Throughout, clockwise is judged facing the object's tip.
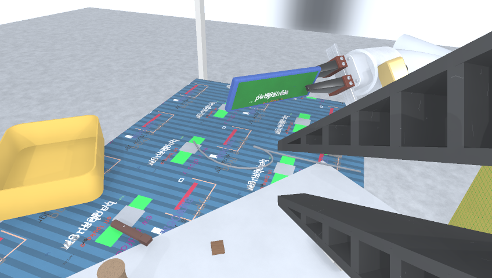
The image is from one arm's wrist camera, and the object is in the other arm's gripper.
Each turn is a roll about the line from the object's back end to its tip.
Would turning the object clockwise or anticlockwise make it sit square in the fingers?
clockwise
